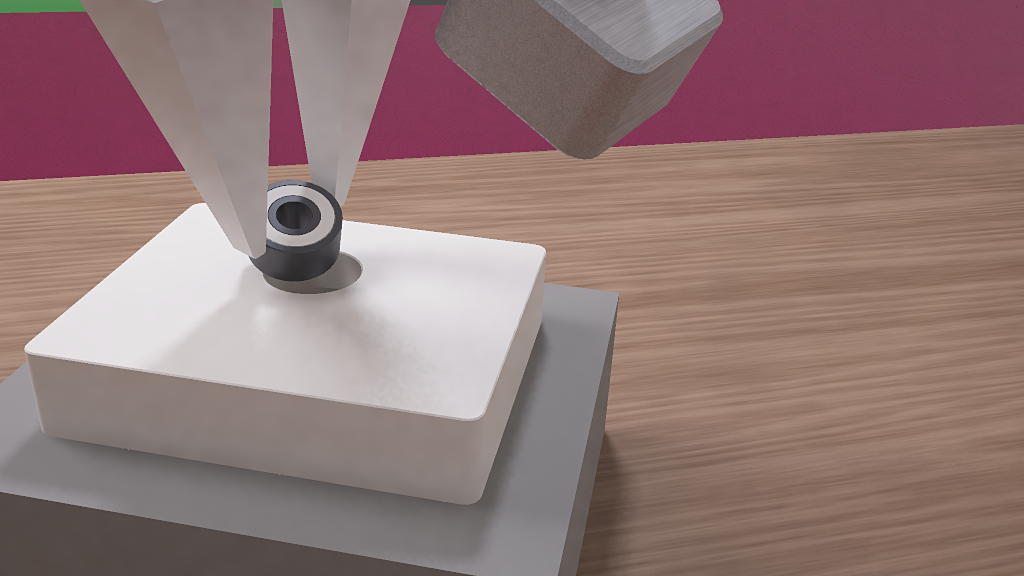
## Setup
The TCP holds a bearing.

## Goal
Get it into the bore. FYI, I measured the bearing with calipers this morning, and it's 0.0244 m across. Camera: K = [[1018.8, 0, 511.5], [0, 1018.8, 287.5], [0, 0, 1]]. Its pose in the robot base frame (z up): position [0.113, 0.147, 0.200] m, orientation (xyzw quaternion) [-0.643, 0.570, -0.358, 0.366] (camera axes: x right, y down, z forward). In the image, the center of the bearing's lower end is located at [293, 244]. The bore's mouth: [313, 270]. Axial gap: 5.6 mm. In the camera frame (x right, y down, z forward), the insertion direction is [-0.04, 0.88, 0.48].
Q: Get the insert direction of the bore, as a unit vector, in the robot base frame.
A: [0.00, 0.00, -1.00]
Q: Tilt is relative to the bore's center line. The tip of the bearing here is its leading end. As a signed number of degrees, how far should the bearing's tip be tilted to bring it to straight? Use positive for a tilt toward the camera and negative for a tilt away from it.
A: +26°
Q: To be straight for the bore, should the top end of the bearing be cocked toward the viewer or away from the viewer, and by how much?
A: Away from the viewer, 26°
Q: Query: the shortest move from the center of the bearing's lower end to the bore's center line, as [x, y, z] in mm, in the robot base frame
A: [-3.1, -5.9, 0.0]
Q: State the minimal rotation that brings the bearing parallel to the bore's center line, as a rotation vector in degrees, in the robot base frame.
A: [-11, 23, 0]
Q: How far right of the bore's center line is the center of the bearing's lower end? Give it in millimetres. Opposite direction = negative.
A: -4.8
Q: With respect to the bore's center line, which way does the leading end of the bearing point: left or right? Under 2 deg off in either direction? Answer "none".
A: Left
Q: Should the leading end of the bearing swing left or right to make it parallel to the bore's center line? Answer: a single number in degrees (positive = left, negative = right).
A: -4
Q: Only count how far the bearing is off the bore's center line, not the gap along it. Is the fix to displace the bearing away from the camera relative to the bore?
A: No
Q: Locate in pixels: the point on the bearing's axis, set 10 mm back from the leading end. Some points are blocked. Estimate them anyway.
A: [294, 220]
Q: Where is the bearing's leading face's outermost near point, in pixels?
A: [293, 281]
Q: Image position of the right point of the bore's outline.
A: [361, 267]
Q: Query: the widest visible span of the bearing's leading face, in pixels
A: 94
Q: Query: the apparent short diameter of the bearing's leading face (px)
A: 72
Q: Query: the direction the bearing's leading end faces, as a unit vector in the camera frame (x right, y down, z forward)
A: [-0.19, 0.59, 0.79]
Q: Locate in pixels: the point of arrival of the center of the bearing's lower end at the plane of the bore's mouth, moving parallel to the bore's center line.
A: [294, 263]
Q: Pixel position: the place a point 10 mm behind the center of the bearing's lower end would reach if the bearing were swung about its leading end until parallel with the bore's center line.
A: [291, 209]
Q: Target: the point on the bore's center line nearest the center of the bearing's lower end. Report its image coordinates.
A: [312, 251]
